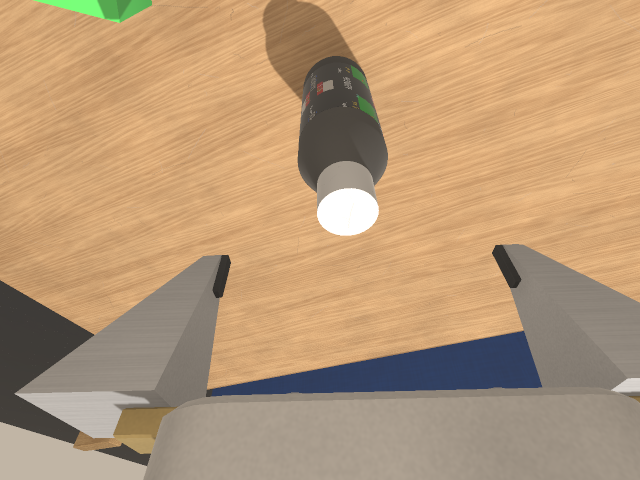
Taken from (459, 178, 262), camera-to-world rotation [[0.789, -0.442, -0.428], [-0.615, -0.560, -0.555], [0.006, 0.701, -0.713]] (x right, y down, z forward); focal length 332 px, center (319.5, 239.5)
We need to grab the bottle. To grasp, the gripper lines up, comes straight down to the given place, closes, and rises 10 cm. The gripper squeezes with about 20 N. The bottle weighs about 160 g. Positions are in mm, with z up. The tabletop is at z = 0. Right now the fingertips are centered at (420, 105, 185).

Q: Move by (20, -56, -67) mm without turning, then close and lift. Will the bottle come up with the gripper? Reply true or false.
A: false

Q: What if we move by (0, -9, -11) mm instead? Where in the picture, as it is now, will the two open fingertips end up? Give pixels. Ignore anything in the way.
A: (254, 248) and (489, 240)

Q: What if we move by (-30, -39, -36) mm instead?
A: (261, 271) and (431, 265)

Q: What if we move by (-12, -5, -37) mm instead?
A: (236, 212) and (437, 204)

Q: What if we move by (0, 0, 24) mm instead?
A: (214, 318) and (524, 308)
